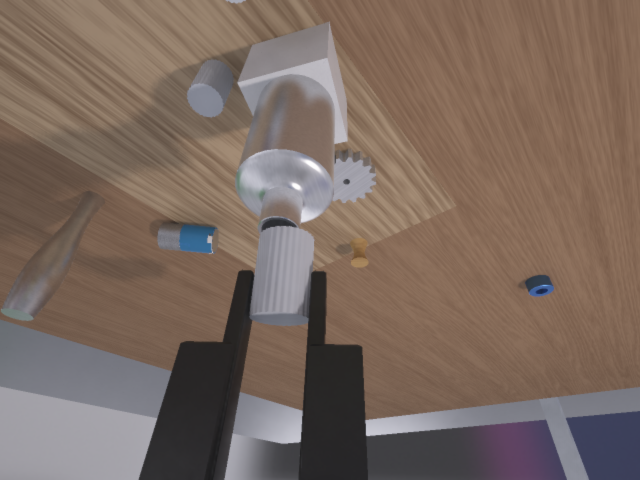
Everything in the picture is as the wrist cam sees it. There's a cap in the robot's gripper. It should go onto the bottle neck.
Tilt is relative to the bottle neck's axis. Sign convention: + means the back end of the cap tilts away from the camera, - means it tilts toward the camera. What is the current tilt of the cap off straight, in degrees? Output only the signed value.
+12
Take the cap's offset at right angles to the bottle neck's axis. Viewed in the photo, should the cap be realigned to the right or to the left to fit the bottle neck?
Left
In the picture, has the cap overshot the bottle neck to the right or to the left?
It has overshot to the right.
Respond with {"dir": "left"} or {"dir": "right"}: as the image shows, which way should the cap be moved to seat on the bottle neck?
{"dir": "left"}
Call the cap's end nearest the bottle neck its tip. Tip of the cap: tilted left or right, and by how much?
Left by 2°
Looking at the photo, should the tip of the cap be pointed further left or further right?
It should be pointed further right.
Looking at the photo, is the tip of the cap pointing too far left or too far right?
It's pointing too far left.
